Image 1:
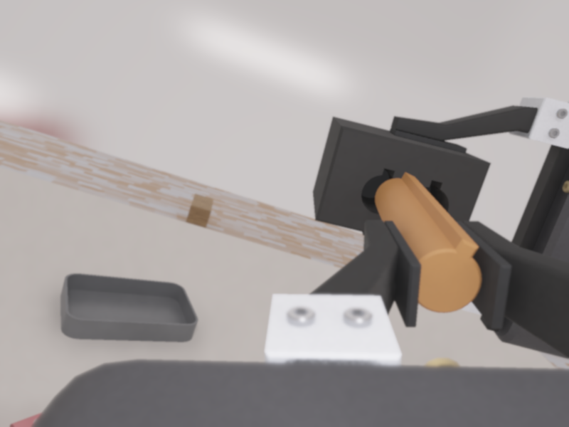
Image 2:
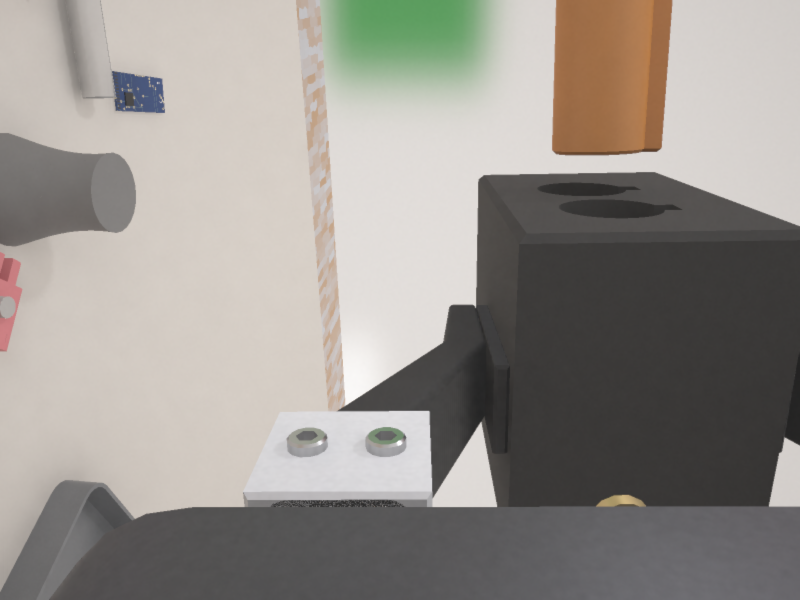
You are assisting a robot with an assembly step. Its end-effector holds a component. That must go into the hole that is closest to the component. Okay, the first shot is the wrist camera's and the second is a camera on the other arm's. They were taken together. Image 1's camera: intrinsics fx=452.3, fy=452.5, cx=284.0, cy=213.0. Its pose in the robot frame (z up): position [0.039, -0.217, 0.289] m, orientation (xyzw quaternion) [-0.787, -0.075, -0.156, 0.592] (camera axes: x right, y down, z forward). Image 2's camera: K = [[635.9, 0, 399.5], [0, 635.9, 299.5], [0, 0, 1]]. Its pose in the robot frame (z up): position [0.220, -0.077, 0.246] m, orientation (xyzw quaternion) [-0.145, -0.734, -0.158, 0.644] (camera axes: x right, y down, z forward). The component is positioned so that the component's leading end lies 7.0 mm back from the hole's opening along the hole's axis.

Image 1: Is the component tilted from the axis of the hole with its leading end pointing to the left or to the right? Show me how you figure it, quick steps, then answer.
Leading end at (395, 198)
50 mm back along its center line: (422, 243)
If it were straight, that would be at (431, 242)
The difference has a component of 8.7 px to the left
At about 3.69 px/mm, that's 8.7 / 3.69 = 2.4 mm
Its tail end leans asin(2.4 / 50) = 3° that way, so its leading end points to the right
=> right
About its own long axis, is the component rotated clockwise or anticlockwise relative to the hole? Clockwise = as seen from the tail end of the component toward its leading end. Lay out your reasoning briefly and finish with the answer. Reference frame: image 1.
Across its leading end, its midline runs from (384, 217) to (407, 178)
Matched to the hole, that would run from (389, 218) to (402, 177)
So it's rolled about 12° clockwise
=> clockwise
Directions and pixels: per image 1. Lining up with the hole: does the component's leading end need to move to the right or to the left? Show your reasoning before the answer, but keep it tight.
Leading end at (395, 198), hole at (381, 195)
Gap along the axis ≈ 7.0 mm
Pushed straight in, it lands at (392, 193)
Its miss has a component of 10.6 px to the right
Scale that way ≈ 2.55 px/mm
Offset = 10.6 / 2.55 = 4.2 mm
=> left
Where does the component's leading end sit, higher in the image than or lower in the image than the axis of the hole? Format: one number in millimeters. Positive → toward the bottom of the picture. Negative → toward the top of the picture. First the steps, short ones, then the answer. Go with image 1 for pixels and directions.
Leading end at (395, 198), hole at (381, 195)
Gap along the axis ≈ 7.0 mm
Pushed straight in, it lands at (392, 193)
Its miss has a component of 1.2 px toward the top of the picture
Scale that way ≈ 2.47 px/mm
Offset = 1.2 / 2.47 = 0.5 mm
=> -0.5
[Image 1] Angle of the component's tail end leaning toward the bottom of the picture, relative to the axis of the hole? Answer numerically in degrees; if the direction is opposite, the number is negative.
0
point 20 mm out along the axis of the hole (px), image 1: (391, 208)
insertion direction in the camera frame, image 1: [0.04, -0.28, 0.96]
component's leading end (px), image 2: (597, 152)
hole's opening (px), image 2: (580, 189)
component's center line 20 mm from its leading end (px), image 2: (602, 30)
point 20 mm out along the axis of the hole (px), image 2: (588, 75)
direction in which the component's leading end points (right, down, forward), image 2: [0.04, 0.96, 0.28]
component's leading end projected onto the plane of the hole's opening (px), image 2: (594, 192)
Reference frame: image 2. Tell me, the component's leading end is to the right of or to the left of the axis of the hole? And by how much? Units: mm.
right, 2.4 mm
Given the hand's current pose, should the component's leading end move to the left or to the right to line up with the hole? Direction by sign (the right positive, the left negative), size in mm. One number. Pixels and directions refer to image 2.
-2.4
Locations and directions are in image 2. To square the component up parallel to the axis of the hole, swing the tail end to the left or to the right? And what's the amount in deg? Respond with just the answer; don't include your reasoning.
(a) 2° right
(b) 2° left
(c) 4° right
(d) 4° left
a
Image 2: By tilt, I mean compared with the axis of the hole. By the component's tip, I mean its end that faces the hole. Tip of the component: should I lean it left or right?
Left.
